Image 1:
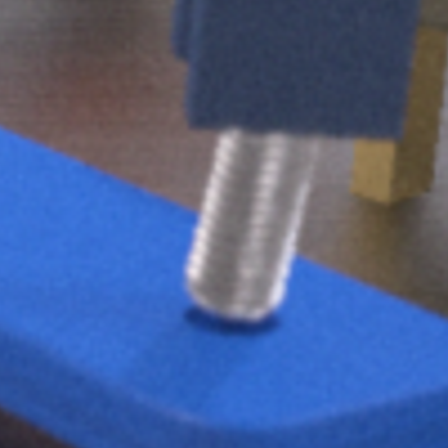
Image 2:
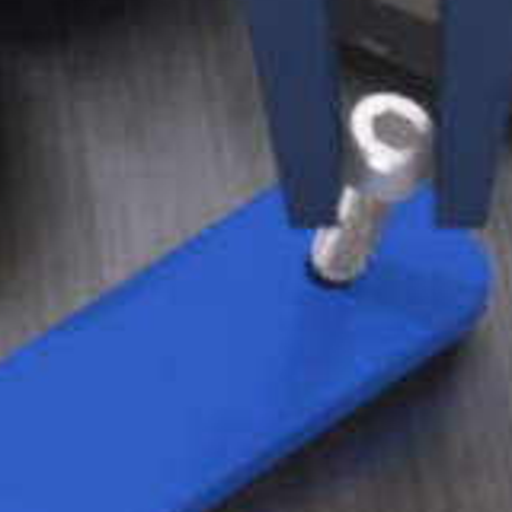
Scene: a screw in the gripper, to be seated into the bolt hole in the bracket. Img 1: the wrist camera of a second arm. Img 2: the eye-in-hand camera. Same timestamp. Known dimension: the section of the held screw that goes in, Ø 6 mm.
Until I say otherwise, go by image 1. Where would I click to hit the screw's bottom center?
[231, 292]

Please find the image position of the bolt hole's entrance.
[232, 318]

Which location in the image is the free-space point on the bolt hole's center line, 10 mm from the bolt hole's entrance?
[246, 166]

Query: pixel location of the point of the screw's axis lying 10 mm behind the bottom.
[265, 159]

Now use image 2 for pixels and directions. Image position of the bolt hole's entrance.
[332, 264]

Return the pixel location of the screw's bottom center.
[337, 258]

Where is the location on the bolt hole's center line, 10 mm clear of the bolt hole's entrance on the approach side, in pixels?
[328, 219]

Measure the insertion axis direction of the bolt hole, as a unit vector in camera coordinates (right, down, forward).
[0.00, 0.32, 0.95]

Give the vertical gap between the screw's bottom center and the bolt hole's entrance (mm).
2 mm

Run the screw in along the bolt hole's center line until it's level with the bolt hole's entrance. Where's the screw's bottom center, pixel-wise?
[338, 267]

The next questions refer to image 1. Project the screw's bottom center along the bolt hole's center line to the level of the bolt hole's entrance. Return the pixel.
[228, 322]

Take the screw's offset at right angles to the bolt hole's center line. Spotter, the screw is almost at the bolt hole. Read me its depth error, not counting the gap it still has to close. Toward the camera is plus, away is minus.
+1 mm

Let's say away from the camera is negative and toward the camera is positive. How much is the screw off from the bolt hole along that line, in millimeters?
+1 mm

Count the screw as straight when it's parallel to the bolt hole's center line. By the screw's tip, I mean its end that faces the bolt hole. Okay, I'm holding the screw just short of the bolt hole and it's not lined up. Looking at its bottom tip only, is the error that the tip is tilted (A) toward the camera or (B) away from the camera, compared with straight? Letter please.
B

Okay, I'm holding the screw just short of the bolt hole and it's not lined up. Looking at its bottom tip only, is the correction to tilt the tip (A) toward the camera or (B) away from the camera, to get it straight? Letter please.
A

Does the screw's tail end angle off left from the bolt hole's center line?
no

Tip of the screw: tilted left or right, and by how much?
Left by 7°
